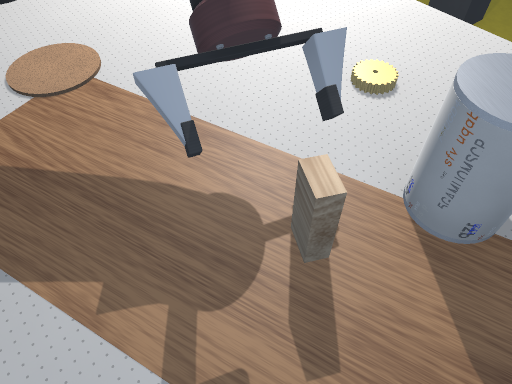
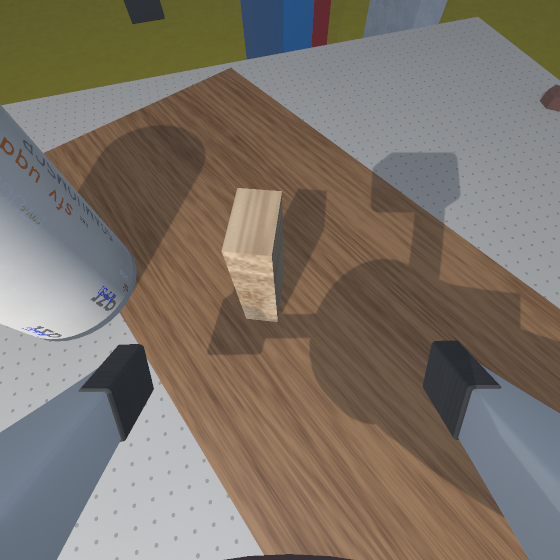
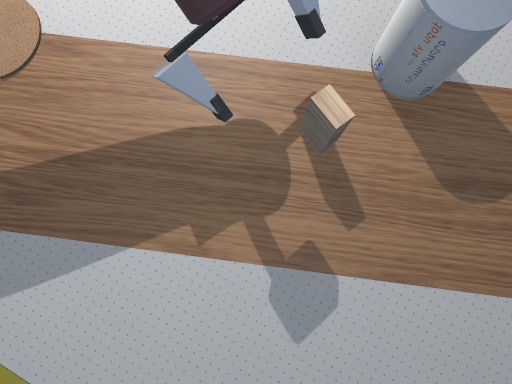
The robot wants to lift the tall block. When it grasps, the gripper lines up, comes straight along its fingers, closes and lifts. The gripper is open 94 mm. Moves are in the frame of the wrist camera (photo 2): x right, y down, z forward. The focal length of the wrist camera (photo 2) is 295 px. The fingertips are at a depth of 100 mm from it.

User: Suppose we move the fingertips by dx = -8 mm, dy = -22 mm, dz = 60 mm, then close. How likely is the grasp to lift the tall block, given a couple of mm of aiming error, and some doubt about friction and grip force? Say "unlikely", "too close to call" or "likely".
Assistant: likely

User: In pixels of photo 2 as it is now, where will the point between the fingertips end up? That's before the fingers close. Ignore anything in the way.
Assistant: [269, 294]

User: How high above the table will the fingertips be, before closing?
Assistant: 21 mm
